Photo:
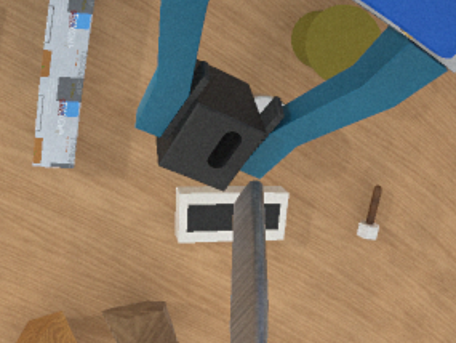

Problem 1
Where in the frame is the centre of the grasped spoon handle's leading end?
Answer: (248, 190)

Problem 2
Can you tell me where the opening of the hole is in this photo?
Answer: (224, 150)

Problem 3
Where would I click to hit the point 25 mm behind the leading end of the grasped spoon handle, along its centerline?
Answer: (248, 232)

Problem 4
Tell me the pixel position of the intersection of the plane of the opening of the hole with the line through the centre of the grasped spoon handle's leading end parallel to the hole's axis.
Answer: (245, 178)

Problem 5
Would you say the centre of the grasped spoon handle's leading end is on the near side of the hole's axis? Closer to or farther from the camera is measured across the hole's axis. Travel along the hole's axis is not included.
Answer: No

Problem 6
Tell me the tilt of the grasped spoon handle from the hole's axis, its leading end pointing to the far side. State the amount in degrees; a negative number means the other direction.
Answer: 8

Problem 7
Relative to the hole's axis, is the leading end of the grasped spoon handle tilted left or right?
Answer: Right

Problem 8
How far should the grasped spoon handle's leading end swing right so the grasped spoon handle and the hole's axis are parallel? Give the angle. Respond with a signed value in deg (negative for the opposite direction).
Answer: -7

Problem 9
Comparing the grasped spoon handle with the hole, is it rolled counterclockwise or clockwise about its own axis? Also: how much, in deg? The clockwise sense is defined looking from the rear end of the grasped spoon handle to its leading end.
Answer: 2° clockwise
